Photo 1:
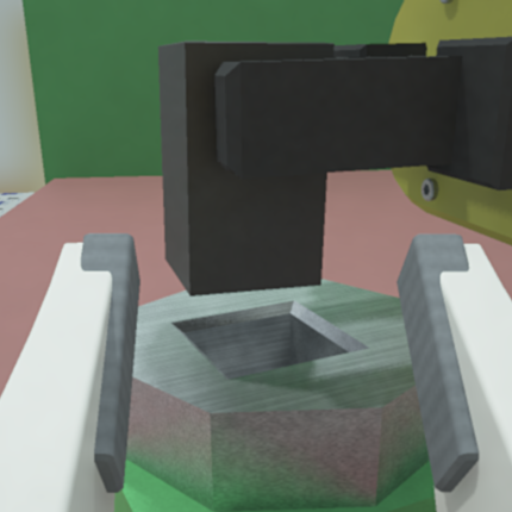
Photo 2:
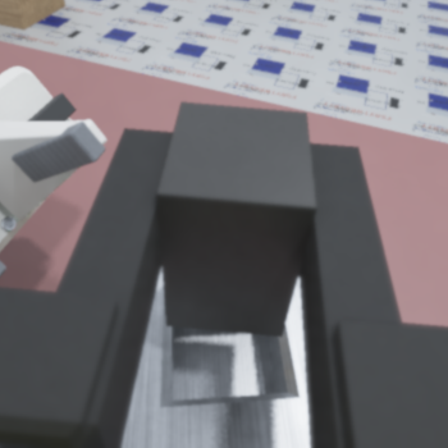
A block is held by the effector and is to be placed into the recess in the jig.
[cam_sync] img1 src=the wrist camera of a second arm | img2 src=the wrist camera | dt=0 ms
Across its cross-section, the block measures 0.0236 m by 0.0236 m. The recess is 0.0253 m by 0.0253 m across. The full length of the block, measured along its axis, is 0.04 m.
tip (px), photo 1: (238,272)
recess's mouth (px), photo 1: (264,334)
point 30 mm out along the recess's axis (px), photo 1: (264,182)
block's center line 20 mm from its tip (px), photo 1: (239,163)
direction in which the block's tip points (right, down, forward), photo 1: [0.00, 0.93, 0.36]
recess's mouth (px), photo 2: (225,334)
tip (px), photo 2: (228,280)
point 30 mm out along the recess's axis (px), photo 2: (232,254)
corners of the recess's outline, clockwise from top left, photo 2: (172,289), (271,285), (289,388), (169,396)
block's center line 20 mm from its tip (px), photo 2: (233,223)
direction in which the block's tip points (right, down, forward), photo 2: [-0.05, 0.76, 0.65]
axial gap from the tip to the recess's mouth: 14 mm
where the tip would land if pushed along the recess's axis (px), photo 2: (225,313)
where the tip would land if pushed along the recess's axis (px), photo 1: (239,338)
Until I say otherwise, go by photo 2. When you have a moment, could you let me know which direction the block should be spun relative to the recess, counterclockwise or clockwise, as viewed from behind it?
Counterclockwise
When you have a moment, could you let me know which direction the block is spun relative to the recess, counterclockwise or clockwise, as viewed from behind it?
Clockwise
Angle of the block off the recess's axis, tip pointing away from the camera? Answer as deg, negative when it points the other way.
2
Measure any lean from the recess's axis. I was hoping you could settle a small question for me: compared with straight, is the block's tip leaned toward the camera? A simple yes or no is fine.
No
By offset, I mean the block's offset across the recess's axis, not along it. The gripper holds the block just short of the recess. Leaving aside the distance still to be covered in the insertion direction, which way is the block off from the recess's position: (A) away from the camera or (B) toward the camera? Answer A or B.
A
